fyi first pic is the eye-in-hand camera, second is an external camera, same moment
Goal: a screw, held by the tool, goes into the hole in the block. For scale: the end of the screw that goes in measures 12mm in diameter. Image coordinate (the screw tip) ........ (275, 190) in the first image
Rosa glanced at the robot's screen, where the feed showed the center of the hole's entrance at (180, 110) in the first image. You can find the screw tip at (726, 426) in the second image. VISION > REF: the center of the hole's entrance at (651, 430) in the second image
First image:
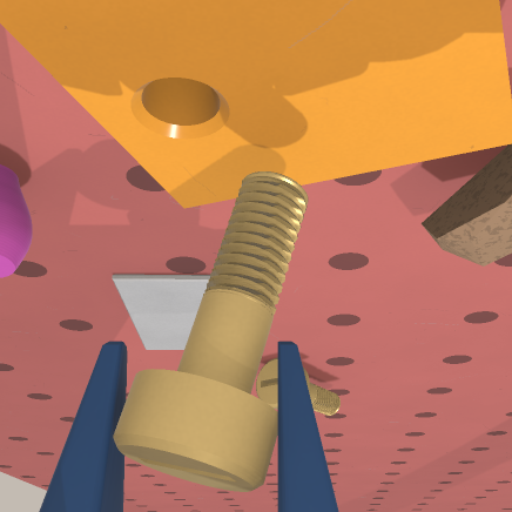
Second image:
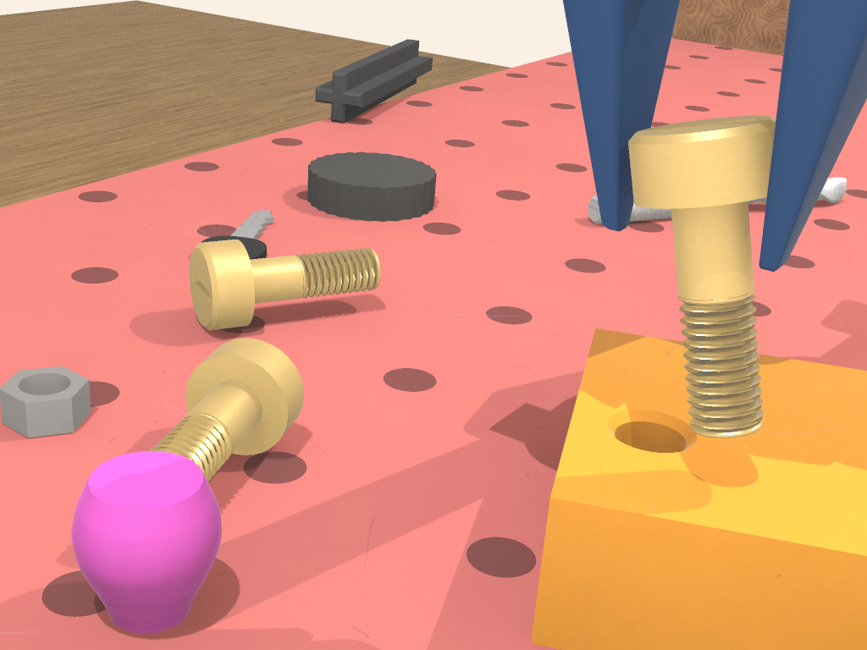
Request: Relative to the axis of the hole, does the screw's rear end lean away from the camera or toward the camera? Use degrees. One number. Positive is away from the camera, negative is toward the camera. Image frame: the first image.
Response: 0
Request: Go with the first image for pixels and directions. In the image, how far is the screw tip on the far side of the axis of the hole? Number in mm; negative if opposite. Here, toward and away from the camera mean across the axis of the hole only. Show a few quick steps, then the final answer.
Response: The first image: tip at (275, 190), hole at (180, 110)
The second image: tip at (726, 426), hole at (651, 430)
Let g be the gap along the axis, d the offset away from the first image's camera, and s the offset to the right in the first image
s ≈ 16.1 mm
In the first image it looks 11.6 mm out along the axis: 0.8 g + 0.59 d - 0.05 s = 11.6
In the second image it looks 2.8 mm out along the axis: 0.89 g - 0.41 d - 0.18 s = 2.8
Solving: g = 9.9 mm, d = 7.6 mm
Answer: 7.6
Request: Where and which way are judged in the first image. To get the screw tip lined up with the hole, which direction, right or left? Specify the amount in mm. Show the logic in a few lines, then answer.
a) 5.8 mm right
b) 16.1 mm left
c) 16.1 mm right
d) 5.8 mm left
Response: Tip at (275, 190), hole at (180, 110)
Gap along the axis ≈ 9.9 mm
Pushed straight in, it lands at (275, 141)
Its miss has a component of 96.0 px right
Scale that way ≈ 5.98 px/mm
Offset = 96.0 / 5.98 = 16.1 mm
Answer: b
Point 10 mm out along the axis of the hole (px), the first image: (177, 162)
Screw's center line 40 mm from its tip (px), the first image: (204, 413)
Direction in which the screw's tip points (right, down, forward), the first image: [0.27, -0.89, 0.37]
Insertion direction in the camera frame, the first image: [0.00, -0.93, 0.36]
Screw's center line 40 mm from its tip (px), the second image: (707, 181)
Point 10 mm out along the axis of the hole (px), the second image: (660, 380)
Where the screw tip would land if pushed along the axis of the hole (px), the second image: (716, 479)
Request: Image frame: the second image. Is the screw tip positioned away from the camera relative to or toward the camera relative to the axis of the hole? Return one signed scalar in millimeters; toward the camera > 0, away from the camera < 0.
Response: 12.9
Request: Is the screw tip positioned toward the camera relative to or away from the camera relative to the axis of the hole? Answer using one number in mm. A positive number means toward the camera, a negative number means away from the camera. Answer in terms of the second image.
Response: 12.9
